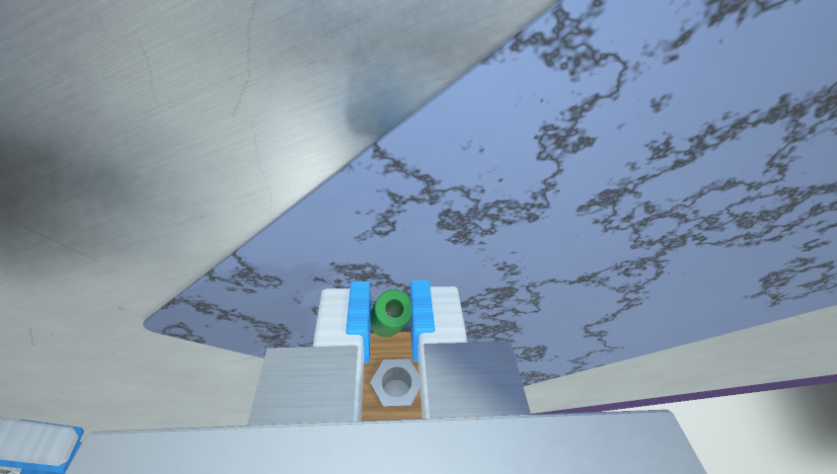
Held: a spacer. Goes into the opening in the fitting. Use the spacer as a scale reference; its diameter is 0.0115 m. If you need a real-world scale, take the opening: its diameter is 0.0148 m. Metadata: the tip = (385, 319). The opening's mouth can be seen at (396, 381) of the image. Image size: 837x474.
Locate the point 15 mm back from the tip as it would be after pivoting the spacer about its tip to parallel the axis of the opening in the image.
(385, 299)

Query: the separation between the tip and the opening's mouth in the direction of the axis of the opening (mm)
86 mm

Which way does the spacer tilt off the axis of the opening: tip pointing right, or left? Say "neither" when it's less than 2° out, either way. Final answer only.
Left

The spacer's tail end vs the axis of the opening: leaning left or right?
Right

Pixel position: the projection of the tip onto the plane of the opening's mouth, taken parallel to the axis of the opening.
(388, 390)

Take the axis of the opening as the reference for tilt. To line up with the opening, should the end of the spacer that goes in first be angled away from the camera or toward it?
toward

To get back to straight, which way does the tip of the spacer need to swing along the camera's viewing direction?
Toward the camera

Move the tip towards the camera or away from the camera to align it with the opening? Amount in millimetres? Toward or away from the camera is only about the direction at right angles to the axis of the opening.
Away, 4 mm

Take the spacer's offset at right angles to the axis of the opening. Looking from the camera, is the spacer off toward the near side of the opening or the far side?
Near side
